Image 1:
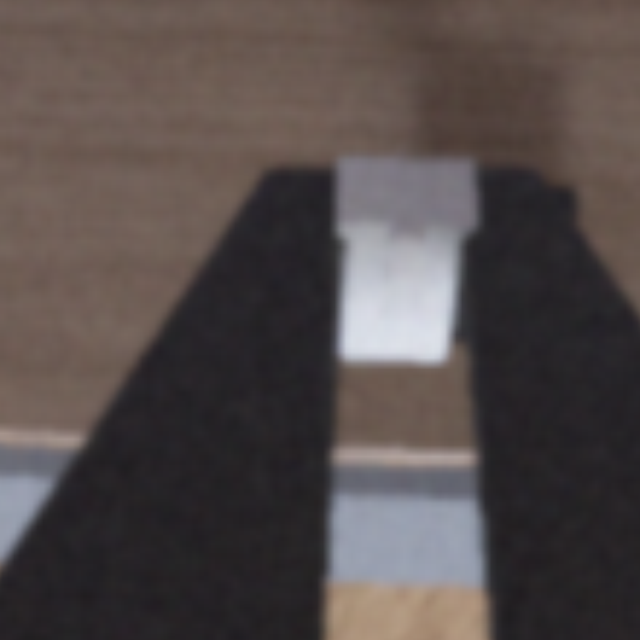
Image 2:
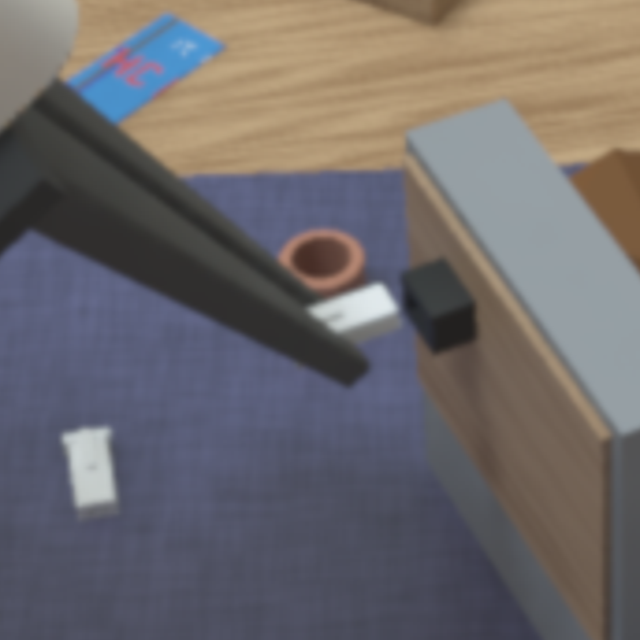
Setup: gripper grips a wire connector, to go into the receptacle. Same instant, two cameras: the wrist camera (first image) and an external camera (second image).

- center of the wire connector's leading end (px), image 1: (393, 332)
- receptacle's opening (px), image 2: (417, 314)
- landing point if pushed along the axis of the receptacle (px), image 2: (433, 290)
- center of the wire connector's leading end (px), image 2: (390, 305)
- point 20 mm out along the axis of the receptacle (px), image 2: (317, 350)
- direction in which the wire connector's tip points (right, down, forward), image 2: [0.88, -0.32, 0.35]
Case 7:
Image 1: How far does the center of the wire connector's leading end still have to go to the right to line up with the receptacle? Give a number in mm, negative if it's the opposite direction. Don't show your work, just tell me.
8
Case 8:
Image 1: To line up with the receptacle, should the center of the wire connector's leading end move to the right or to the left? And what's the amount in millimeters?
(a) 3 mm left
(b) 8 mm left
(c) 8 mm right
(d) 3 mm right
c
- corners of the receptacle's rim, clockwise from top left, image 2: (406, 289), (426, 318), (427, 338), (408, 310)
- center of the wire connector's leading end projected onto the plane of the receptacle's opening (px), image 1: (391, 380)
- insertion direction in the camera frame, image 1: [0.02, 0.63, 0.77]
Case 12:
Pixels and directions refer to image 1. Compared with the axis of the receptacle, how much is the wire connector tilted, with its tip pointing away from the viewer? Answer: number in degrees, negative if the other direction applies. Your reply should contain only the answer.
-1
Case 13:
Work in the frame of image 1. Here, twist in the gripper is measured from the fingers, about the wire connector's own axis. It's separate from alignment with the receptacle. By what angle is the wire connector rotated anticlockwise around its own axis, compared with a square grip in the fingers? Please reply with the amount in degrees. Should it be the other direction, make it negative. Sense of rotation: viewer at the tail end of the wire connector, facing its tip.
0
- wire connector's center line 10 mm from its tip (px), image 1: (399, 266)
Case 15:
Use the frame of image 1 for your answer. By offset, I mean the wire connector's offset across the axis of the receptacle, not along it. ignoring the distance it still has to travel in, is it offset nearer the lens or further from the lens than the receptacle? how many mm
nearer the lens, 14 mm
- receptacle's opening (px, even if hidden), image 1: (496, 237)
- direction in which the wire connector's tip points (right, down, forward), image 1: [-0.01, 0.65, 0.76]
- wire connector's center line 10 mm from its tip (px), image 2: (339, 324)
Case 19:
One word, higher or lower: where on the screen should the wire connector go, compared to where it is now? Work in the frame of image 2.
lower
